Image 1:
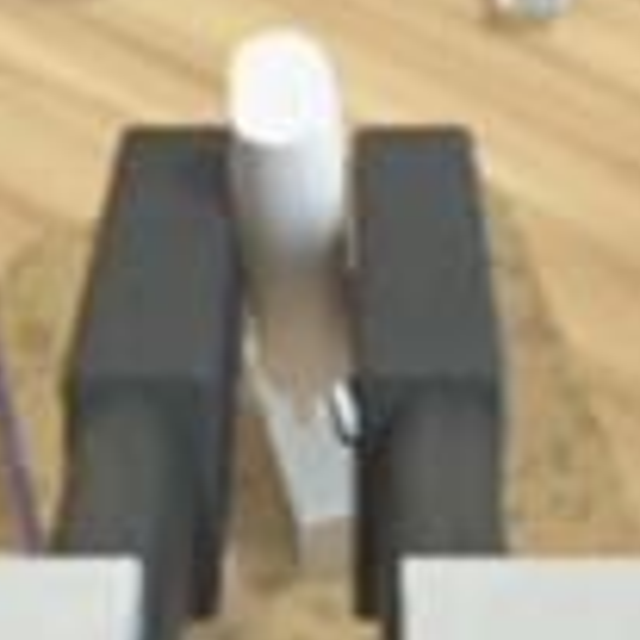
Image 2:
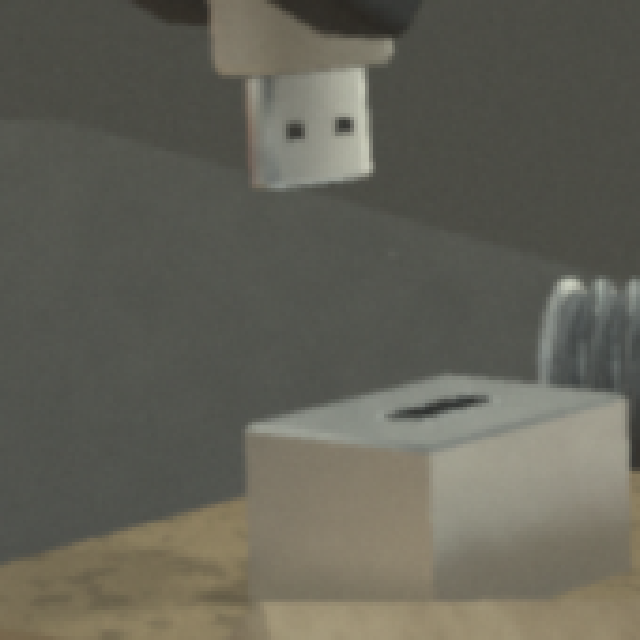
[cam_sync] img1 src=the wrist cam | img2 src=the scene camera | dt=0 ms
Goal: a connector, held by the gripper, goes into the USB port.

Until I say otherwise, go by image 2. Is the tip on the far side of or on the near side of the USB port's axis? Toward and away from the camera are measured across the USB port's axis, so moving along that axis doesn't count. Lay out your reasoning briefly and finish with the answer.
Image 2: tip at [312, 182], USB port at [438, 408]
Image 1: tip at [310, 388], USB port at [347, 409]
Let g be the gap along the axis, d the offset away from image 2's camera, and s the offset to the right in image 2
s ≈ -7.4 mm
In image 2 it looks 13.8 mm out along the axis: 0.98 g + 0.18 d = 13.8
In image 1 it looks -3.0 mm across the axis (right is positive): -0.82 d + 0.57 s = -3.0
Solving: g = 14.4 mm, d = -1.5 mm
Final answer: Near side
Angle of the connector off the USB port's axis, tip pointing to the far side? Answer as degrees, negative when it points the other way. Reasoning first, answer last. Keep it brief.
If it were straight, the connector would be seen about 83° from end-on
It's seen about 85° from end-on
Its rear end leans 85 - 83 = 2° to the far side, so its tip points to the near side
Final answer: -2
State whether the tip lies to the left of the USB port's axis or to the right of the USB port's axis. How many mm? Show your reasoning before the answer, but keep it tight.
Tip at [312, 182], USB port at [438, 408]
Gap along the axis ≈ 14.3 mm
Pushed straight in, it lands at [318, 416]
Its miss has a component of 120.5 px left
Scale that way ≈ 16.21 px/mm
Offset = 120.5 / 16.21 = 7.4 mm
Final answer: Left, 7.4 mm
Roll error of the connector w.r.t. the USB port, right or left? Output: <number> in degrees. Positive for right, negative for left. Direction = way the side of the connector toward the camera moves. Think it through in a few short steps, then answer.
Across its tip, its midline runs from [256, 189] to [366, 174]
Matched to the USB port, that would run from [268, 189] to [354, 174]
So it's rolled about 16° left
Final answer: -16
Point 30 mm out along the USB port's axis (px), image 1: [347, 207]
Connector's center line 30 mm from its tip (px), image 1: [287, 171]
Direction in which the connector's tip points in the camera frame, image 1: [0.04, 0.59, 0.81]
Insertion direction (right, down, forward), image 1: [0.00, 0.60, 0.80]
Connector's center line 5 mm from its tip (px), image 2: [306, 100]
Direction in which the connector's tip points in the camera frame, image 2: [0.07, 1.00, -0.06]
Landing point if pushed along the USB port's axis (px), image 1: [312, 476]
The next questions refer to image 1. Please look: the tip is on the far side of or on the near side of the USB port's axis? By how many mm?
Near side, 6.9 mm
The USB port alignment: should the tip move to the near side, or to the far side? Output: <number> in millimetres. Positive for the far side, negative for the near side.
6.9
